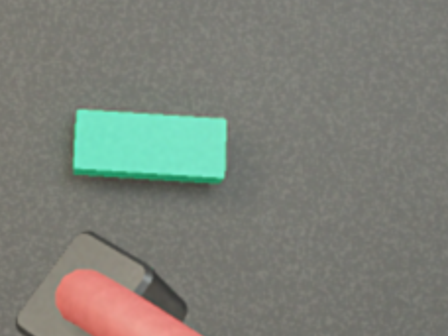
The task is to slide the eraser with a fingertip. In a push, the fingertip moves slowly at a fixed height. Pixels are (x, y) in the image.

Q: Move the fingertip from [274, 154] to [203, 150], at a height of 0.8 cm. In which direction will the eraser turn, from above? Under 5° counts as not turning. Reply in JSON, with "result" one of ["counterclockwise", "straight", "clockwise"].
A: {"result": "straight"}
